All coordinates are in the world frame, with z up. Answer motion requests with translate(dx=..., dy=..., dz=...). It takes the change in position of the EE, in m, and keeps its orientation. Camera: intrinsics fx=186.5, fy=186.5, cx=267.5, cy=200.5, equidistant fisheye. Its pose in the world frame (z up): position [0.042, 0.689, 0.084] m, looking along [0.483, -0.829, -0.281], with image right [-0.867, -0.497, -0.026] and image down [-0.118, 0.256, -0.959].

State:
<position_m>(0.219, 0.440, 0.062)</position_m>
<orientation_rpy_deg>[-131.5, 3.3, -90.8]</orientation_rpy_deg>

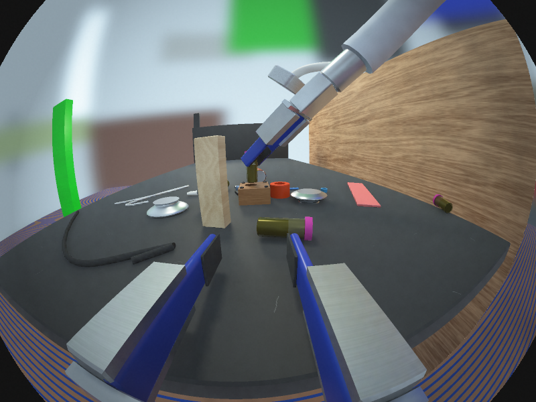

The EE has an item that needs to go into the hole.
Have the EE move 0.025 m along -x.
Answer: translate(dx=-0.025, dy=0.000, dz=0.000)
